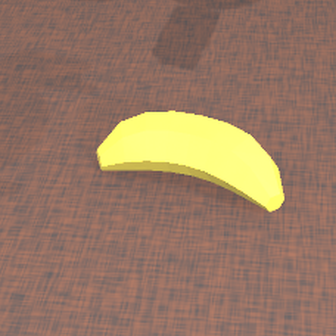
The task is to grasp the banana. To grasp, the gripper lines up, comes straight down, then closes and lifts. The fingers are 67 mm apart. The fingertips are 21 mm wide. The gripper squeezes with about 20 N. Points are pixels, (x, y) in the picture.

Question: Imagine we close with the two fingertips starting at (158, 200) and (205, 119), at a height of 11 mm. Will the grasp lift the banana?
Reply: Yes.
